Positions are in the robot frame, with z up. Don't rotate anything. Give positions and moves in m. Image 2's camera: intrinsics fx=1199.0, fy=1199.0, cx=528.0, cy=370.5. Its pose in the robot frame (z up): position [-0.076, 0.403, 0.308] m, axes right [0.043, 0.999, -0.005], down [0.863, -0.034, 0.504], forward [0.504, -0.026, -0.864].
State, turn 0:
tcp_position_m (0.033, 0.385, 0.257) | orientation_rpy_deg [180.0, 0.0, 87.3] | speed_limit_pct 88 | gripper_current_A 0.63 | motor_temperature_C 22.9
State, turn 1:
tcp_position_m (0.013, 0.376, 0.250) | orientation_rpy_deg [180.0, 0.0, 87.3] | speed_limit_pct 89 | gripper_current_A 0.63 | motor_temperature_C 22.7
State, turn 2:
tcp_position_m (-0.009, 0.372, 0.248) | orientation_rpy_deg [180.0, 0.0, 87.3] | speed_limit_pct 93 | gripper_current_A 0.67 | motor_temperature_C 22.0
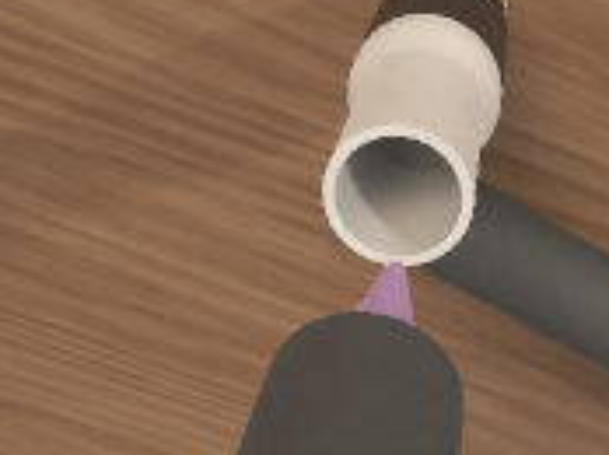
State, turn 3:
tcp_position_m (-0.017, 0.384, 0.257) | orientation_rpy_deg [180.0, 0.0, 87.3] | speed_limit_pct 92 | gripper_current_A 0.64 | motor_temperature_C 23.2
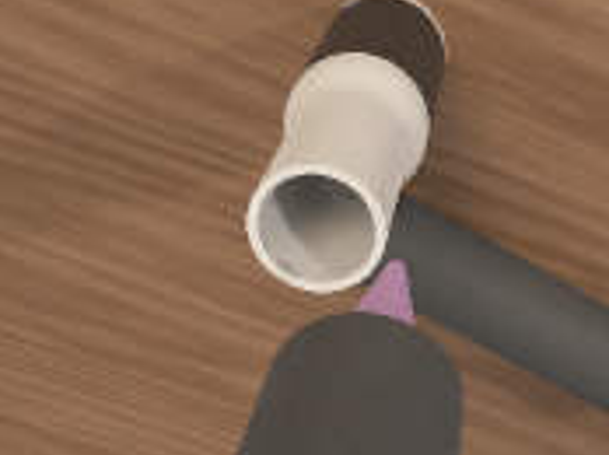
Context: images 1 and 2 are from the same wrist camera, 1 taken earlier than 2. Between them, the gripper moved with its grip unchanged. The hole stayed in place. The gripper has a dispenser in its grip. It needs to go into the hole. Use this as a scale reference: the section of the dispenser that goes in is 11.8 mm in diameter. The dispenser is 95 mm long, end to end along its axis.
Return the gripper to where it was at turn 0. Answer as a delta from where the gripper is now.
(0.050, 0.001, 0.000)

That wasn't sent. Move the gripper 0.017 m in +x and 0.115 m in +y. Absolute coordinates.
(0.000, 0.499, 0.257)

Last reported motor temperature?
23.2 C

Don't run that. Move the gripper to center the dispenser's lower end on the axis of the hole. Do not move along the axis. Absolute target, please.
(-0.018, 0.373, 0.257)
